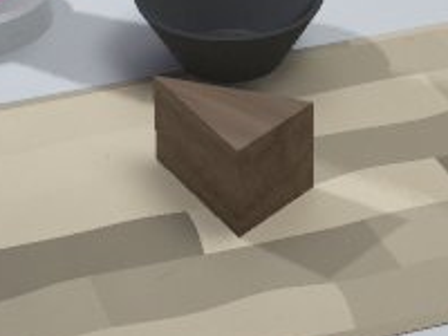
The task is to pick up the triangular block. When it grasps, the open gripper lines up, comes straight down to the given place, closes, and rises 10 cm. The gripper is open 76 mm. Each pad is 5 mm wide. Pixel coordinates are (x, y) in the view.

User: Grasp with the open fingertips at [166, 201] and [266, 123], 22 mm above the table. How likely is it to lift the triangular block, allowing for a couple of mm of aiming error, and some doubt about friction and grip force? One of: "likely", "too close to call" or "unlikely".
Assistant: likely
